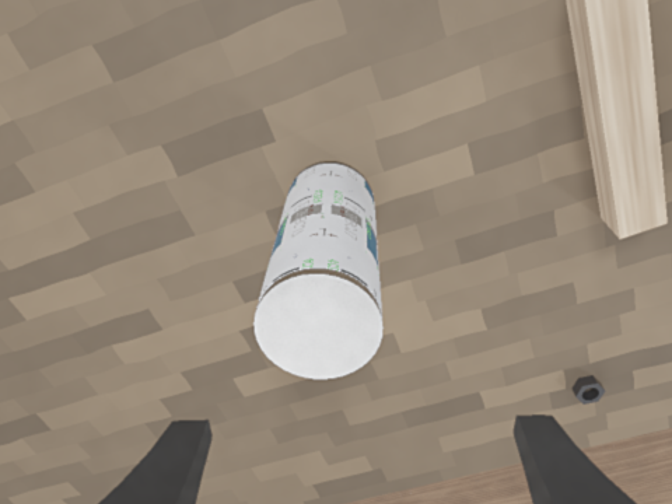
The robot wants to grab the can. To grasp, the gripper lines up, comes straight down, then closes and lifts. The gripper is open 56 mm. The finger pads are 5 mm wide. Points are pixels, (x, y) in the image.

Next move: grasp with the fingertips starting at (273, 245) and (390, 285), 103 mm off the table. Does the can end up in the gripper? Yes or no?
Yes
